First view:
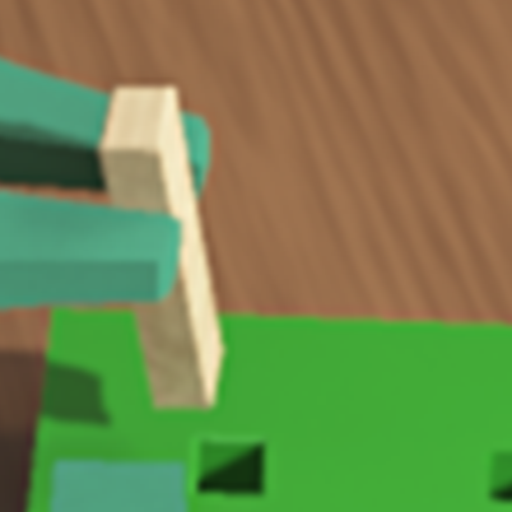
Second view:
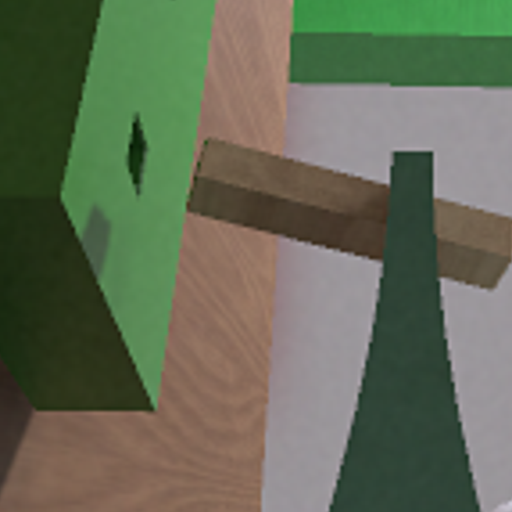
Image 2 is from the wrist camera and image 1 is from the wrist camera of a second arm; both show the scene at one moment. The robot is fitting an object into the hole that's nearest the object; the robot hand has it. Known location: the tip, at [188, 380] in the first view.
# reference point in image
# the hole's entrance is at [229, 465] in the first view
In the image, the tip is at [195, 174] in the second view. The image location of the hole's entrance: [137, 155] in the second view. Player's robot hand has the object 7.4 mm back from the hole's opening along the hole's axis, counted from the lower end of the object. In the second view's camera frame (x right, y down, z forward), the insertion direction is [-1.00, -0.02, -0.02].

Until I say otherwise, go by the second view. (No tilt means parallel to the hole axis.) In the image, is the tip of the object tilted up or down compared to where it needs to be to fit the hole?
up
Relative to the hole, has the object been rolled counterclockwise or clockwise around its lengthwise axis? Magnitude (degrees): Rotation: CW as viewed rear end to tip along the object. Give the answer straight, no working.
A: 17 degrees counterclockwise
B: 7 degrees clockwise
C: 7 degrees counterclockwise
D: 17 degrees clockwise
B
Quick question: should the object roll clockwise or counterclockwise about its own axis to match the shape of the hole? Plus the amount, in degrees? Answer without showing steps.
Counterclockwise, 7 degrees
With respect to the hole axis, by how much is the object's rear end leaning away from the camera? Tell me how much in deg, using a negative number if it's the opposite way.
9
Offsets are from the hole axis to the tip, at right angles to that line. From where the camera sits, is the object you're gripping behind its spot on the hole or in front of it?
In front
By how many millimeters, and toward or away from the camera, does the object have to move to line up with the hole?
4.9 mm away from the camera.
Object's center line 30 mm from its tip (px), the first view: [145, 163]
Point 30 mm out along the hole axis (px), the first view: [238, 201]
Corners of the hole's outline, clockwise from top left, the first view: [197, 437], [262, 440], [261, 493], [194, 491]
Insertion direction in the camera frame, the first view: [-0.02, 0.75, 0.66]
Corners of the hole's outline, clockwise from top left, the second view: [136, 112], [147, 149], [139, 197], [127, 161]
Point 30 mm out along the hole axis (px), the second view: [401, 160]
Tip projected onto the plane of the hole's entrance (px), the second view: [126, 172]
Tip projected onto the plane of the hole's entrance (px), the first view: [186, 442]
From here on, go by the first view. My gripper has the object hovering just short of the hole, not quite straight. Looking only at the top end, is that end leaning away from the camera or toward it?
Toward the camera.
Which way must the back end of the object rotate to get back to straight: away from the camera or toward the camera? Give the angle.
Away from the camera, 14°
